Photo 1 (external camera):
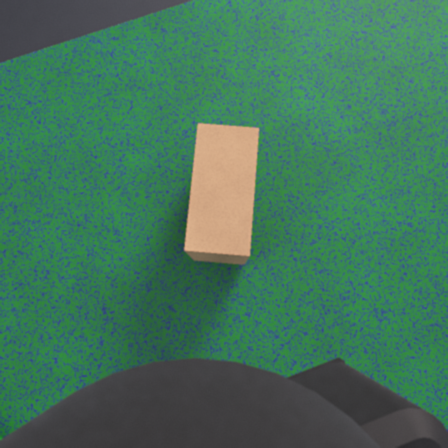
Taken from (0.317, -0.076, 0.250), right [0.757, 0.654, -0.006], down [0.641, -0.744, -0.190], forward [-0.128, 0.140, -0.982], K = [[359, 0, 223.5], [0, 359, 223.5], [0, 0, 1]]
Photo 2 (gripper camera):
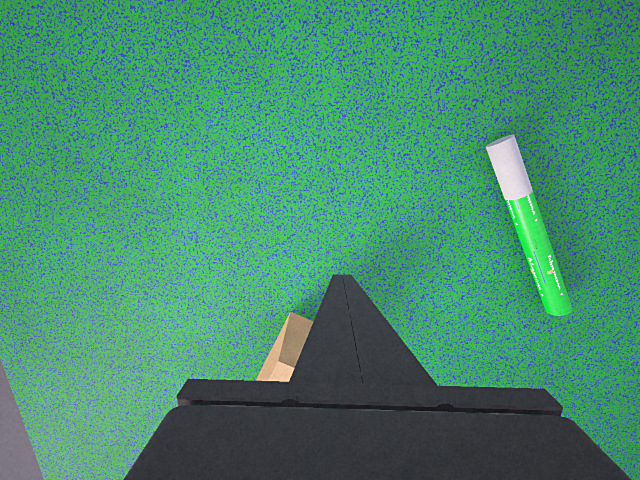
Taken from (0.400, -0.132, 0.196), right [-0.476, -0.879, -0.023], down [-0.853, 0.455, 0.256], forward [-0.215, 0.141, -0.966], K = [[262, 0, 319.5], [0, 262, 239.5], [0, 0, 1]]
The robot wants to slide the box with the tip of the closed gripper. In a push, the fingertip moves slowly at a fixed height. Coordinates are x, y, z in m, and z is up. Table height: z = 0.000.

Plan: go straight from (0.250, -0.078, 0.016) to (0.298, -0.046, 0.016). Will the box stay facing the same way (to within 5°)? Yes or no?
No
